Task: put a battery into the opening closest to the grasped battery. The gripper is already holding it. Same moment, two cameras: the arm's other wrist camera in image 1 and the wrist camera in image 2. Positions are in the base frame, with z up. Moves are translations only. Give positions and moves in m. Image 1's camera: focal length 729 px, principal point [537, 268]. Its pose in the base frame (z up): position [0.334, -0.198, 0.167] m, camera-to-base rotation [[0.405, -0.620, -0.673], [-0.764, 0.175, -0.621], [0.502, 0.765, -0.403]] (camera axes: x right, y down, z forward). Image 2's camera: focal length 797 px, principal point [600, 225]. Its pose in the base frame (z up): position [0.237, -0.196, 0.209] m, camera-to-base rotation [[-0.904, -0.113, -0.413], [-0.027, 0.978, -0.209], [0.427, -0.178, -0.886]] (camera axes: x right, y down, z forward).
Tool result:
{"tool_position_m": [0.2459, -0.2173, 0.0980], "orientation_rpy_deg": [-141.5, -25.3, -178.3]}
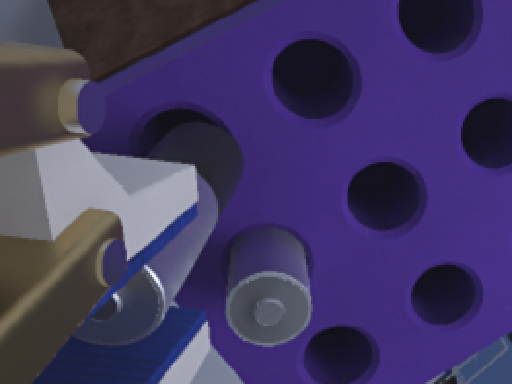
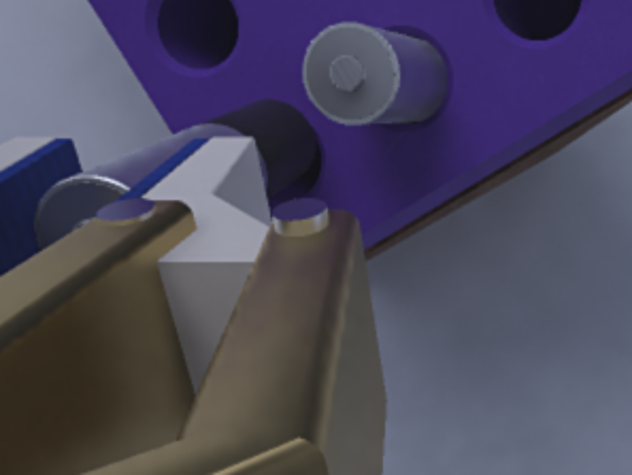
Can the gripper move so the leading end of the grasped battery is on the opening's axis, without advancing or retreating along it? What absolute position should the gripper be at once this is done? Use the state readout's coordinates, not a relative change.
[0.2462, -0.2142, 0.0965]
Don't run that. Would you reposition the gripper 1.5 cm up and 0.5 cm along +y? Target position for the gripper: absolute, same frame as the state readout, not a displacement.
[0.2459, -0.2123, 0.1130]
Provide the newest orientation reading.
[-141.5, -25.3, -178.3]
